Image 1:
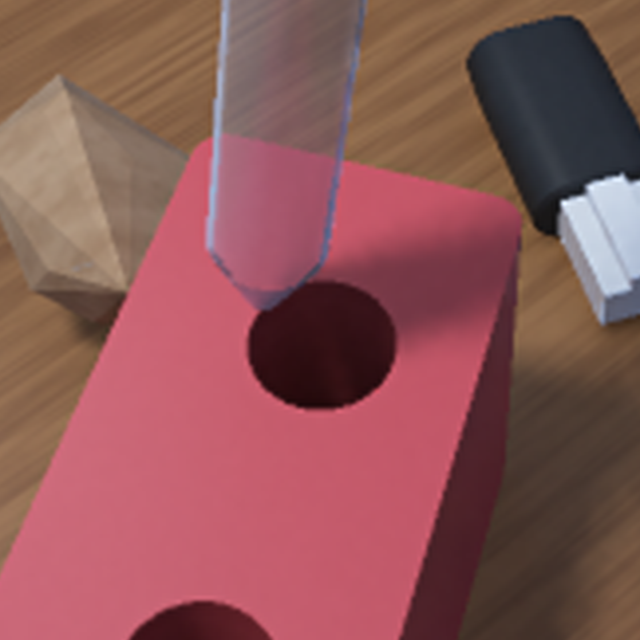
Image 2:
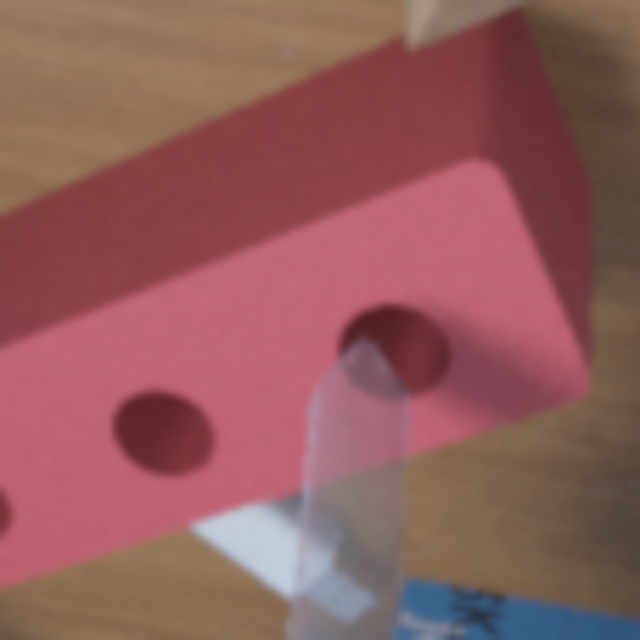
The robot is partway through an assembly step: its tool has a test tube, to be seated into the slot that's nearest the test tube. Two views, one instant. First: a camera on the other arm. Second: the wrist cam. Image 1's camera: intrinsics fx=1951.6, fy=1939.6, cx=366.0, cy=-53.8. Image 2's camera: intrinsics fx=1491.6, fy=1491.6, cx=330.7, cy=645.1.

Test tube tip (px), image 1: (262, 298)
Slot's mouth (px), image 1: (322, 344)
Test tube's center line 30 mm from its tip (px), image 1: (283, 99)
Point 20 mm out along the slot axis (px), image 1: (314, 221)
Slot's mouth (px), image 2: (393, 353)
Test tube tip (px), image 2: (364, 349)
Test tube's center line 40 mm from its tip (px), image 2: (346, 594)
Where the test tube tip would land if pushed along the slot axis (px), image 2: (370, 320)
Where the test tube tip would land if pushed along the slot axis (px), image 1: (265, 336)
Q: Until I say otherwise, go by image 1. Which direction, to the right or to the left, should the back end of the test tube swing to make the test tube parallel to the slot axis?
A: Left
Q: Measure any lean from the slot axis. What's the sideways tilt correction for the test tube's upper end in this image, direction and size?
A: Left, 6°
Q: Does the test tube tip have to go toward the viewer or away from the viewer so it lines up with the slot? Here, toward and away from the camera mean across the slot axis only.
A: Toward
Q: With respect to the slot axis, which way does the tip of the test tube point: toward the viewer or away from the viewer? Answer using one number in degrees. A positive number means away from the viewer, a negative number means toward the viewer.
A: 1
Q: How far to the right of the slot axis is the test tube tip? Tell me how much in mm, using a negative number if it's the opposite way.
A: -5.2
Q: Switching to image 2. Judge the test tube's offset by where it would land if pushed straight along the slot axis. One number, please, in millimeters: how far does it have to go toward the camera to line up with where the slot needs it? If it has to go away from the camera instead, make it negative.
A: -4.1 mm
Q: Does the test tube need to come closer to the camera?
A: No.
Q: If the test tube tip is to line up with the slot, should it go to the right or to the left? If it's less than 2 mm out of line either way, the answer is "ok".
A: Right
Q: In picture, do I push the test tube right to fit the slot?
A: Yes
